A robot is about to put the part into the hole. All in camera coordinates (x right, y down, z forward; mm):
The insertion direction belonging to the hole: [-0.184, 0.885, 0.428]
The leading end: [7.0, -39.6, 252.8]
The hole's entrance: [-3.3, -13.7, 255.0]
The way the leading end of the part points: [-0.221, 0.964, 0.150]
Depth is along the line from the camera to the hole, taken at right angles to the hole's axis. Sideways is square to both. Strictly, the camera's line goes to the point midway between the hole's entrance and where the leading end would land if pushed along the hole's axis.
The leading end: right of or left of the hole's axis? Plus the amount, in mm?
Right, 4.9 mm
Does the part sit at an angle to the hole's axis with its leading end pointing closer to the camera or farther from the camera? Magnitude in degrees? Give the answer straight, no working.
Closer, 17°
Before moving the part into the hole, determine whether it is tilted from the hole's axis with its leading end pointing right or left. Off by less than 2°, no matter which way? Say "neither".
neither
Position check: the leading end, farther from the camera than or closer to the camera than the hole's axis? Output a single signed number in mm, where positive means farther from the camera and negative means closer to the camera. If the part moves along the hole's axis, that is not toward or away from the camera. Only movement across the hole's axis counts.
9.7
